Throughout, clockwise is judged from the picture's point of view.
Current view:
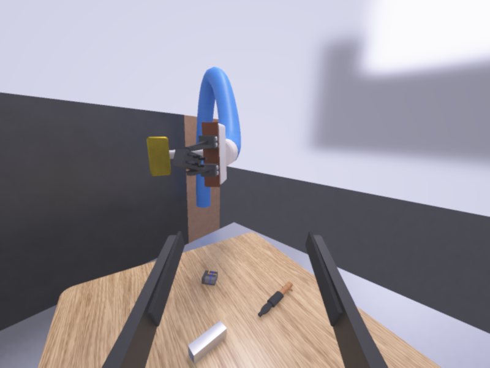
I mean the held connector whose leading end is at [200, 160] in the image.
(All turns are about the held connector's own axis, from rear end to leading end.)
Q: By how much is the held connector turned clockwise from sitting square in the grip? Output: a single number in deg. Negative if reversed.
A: 20.1

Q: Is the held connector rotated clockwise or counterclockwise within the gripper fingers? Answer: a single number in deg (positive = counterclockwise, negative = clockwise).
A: -20.1
